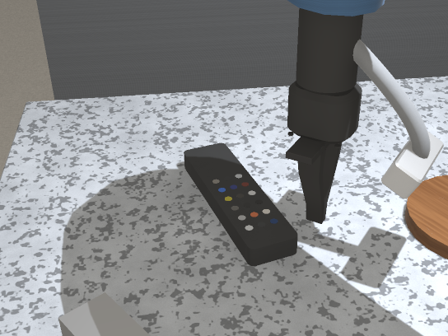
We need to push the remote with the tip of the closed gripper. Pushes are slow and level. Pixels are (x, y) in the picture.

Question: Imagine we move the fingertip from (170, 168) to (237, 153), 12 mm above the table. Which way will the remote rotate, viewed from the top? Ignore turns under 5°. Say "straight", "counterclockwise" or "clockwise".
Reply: clockwise

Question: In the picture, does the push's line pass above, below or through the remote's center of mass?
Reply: Above it

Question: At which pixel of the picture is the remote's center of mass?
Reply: (235, 197)

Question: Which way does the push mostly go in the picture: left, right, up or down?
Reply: right
